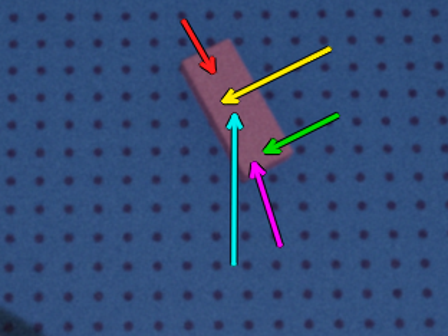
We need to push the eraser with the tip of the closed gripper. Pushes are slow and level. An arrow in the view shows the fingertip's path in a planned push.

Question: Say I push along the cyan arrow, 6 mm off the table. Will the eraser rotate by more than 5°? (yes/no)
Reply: yes
